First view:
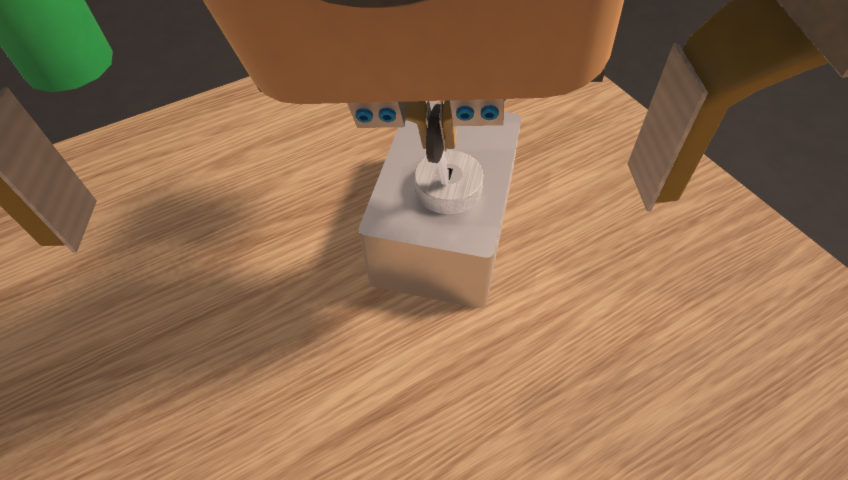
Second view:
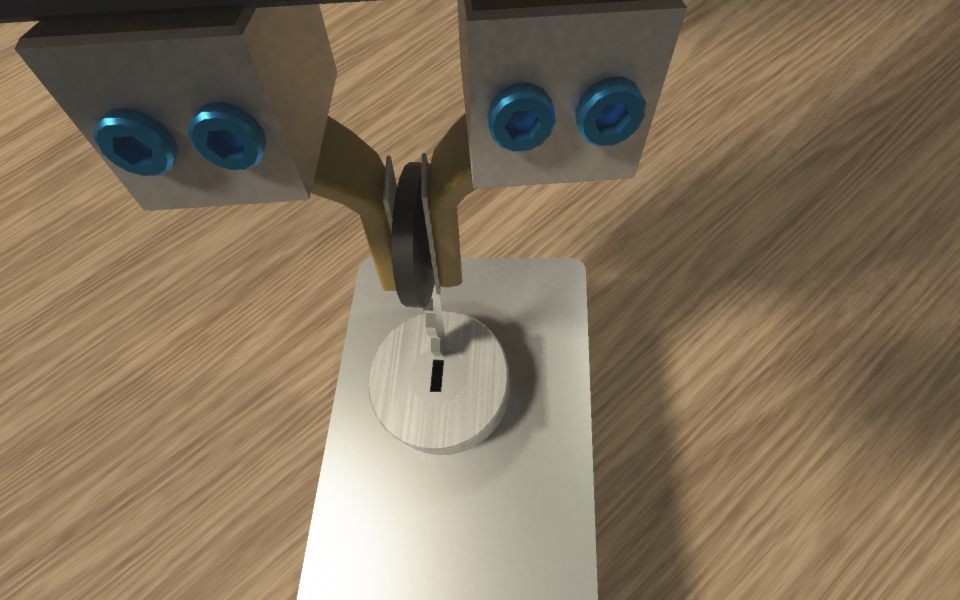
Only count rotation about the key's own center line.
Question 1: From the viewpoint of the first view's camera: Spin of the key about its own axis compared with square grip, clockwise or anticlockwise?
Clockwise

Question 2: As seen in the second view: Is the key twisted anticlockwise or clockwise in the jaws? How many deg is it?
Clockwise, 9°

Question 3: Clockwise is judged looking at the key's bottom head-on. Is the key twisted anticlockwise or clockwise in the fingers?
Anticlockwise
